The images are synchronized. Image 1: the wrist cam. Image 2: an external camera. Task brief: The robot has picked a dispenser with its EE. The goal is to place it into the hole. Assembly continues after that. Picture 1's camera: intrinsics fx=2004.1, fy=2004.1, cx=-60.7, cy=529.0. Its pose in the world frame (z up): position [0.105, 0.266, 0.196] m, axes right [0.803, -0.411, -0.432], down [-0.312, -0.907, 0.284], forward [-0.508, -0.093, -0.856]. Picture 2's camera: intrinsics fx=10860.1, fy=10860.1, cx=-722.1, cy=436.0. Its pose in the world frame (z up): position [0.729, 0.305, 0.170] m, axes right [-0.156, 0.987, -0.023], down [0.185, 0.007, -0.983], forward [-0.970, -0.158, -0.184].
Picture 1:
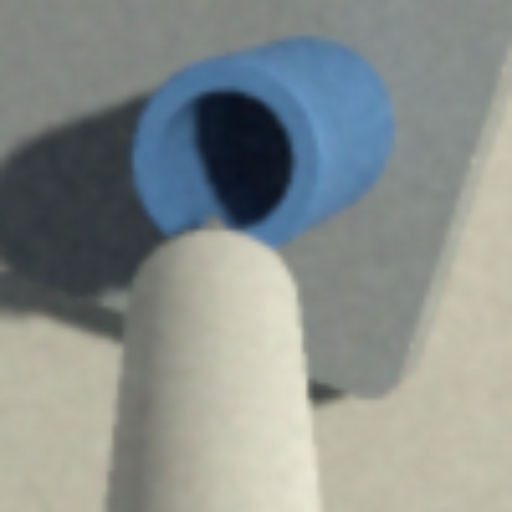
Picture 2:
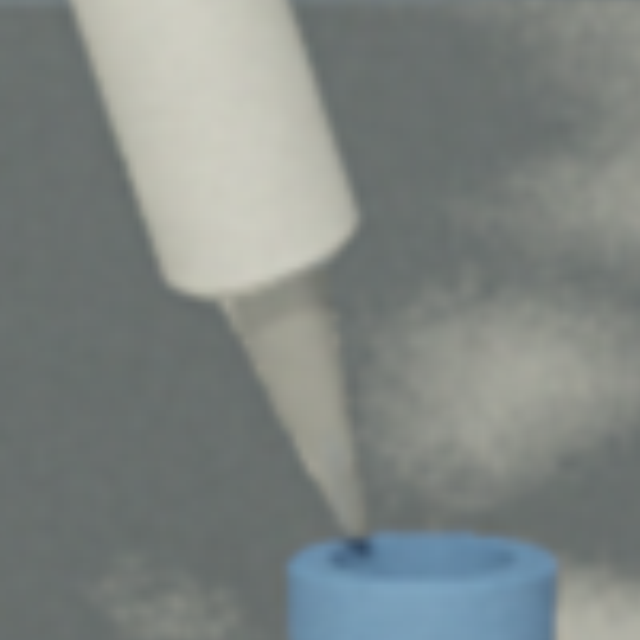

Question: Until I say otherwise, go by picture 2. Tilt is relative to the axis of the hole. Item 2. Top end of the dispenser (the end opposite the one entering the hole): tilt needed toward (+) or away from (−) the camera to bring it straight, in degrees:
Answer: -12°
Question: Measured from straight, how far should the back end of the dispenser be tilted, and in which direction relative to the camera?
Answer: 12°, away from the camera
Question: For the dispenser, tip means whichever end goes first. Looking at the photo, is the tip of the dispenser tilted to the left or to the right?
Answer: To the right.
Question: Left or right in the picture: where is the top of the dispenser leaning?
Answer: Left
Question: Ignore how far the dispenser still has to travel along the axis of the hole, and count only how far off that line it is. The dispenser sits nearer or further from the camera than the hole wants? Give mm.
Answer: Further, 3.0 mm.
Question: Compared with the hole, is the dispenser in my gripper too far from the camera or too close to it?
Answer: It's too far from the camera.
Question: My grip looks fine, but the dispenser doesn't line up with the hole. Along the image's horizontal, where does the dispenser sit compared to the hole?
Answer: To the left of it.
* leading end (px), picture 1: [211, 224]
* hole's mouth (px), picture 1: [224, 161]
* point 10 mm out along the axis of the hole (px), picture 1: [185, 177]
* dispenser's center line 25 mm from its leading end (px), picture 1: [211, 332]
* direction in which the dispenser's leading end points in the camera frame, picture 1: [0.12, -0.45, 0.89]
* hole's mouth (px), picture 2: [422, 558]
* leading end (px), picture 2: [356, 530]
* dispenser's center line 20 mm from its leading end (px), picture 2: [263, 252]
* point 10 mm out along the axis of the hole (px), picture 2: [422, 404]
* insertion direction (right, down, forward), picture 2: [0.02, 0.98, 0.18]
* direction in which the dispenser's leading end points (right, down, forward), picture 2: [0.33, 0.88, 0.34]
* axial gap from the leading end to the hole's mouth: 1.2 mm
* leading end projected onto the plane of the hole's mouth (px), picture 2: [356, 549]
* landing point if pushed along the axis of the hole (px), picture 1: [216, 222]
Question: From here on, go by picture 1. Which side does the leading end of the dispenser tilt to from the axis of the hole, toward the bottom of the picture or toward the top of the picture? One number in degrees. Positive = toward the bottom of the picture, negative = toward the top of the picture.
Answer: -16
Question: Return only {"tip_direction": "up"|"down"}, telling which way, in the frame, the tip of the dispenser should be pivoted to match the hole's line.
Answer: {"tip_direction": "down"}
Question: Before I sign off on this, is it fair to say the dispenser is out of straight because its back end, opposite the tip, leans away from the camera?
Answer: No
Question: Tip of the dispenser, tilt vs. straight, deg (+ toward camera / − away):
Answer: -13°
